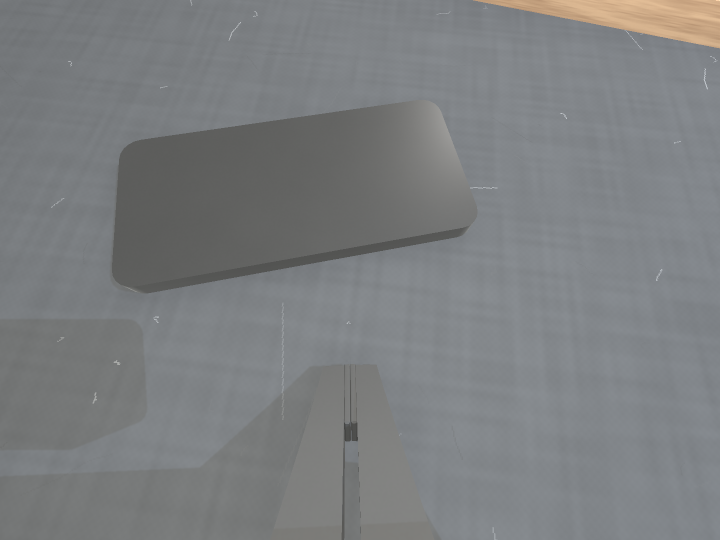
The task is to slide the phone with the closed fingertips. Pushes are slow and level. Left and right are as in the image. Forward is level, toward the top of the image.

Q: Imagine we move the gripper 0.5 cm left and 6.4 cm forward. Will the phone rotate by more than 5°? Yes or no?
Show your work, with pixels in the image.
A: The push goes from (350, 372) to (340, 207).
In the image, it goes mostly up.
The center of mass is at (295, 187).
The push's line passes right of the center of mass.
Pushing up, right of the center of mass, turns it counterclockwise.
Answer: Yes
